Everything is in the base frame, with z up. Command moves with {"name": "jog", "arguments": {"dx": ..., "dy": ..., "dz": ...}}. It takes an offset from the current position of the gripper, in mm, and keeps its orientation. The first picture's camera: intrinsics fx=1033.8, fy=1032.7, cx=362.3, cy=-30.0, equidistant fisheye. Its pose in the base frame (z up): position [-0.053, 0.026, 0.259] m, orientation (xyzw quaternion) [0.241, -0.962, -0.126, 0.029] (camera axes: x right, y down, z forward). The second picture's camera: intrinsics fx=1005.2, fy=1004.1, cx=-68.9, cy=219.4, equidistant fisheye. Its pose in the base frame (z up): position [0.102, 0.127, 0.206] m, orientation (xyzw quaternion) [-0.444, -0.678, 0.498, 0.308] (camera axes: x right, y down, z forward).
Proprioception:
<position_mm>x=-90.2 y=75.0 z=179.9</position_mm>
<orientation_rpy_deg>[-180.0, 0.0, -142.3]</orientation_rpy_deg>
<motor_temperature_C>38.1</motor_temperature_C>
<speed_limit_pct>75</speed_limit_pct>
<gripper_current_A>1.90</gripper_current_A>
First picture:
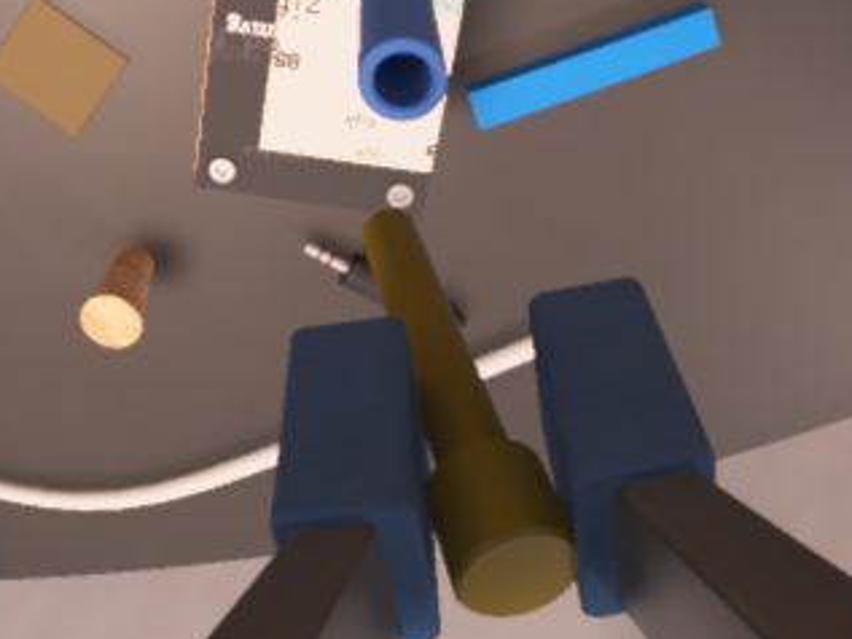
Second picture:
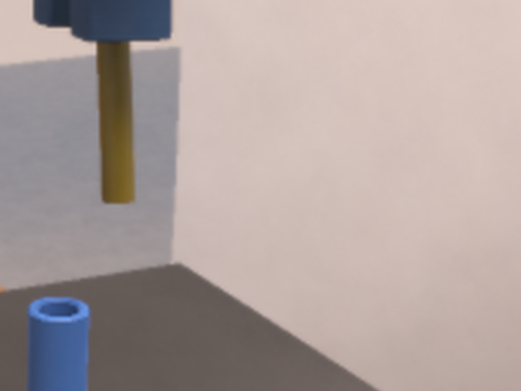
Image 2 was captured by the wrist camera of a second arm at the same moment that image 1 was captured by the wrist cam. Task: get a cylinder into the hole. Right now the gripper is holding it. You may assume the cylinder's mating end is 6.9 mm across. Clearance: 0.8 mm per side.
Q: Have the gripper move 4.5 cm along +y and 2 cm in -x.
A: {"name": "jog", "arguments": {"dx": -20.0, "dy": 45.0, "dz": 0.0}}
